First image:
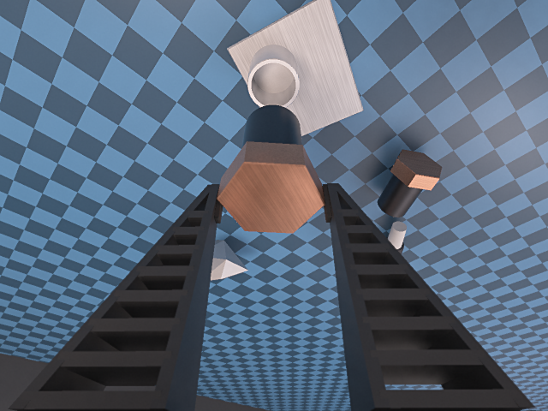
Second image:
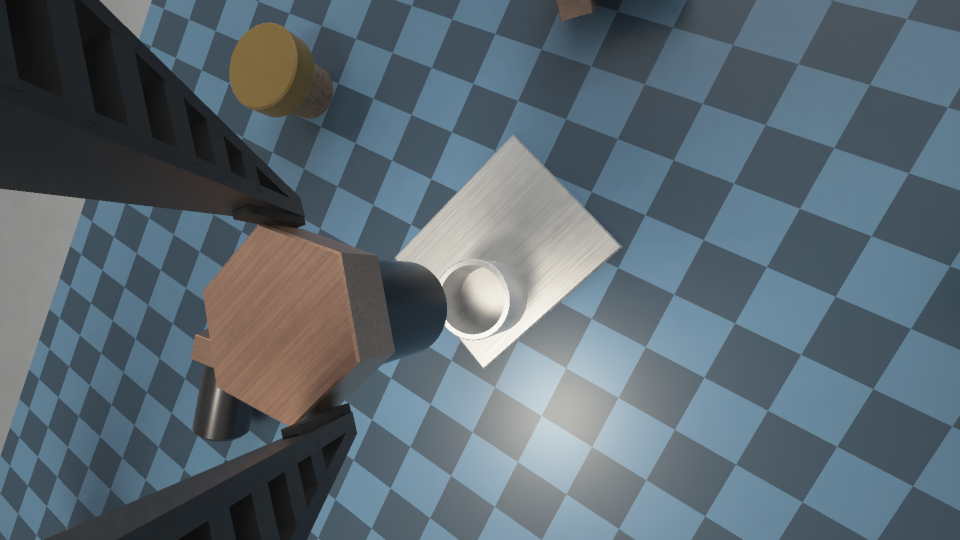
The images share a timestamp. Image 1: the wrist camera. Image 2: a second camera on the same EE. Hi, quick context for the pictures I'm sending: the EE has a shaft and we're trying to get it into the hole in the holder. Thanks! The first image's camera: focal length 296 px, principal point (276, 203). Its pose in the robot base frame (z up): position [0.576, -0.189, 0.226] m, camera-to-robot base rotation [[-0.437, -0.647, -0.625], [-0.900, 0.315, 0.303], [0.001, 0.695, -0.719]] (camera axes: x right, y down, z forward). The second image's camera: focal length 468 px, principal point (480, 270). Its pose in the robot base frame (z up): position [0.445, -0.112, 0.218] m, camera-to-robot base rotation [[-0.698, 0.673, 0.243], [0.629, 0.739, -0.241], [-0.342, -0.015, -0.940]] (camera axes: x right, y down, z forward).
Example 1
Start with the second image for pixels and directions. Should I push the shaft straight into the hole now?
Yes. It's lined up and straight, so slide it straight in.

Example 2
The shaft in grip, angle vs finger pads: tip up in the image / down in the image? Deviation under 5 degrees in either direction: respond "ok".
ok
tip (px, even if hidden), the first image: (272, 129)
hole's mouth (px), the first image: (273, 86)
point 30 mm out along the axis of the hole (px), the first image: (273, 107)
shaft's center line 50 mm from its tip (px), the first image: (271, 192)
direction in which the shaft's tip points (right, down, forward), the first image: [0.00, -0.69, 0.72]
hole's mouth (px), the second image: (471, 299)
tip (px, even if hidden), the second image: (407, 307)
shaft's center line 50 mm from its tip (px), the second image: (294, 321)
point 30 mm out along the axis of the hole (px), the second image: (442, 303)
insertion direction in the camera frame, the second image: [0.34, 0.02, 0.94]
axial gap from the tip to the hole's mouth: 55.5 mm
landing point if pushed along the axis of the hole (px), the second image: (471, 299)
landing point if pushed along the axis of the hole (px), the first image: (273, 86)
